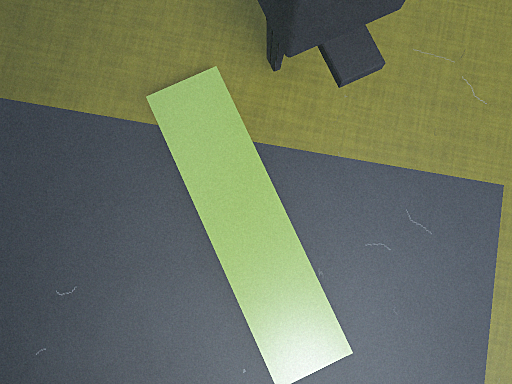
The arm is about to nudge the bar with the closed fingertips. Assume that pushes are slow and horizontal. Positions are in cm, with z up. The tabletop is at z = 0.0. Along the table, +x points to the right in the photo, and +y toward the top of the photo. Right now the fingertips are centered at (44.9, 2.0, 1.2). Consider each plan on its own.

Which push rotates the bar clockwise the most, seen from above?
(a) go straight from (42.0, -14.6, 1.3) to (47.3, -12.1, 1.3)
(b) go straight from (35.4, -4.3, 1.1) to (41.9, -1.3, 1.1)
(b)
